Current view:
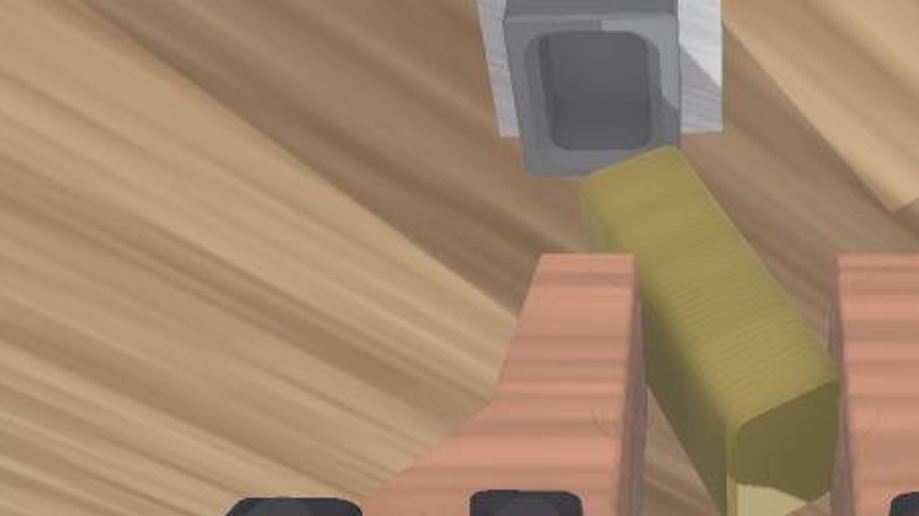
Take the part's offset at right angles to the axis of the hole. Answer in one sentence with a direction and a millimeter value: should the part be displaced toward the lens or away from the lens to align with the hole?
It should be displaced 2.3 mm toward the lens.
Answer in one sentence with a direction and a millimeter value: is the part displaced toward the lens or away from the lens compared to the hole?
It is displaced 2.3 mm away from the lens.
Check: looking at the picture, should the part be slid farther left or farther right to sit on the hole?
Farther left
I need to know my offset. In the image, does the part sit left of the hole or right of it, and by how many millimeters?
Right of it, 4.1 mm
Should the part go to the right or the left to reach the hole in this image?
The left
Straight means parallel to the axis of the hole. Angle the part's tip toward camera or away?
toward
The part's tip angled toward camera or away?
away
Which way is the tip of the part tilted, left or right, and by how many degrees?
Left, 26 degrees
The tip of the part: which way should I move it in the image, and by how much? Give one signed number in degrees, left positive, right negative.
-26°
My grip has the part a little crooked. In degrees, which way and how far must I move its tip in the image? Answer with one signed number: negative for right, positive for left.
-26°
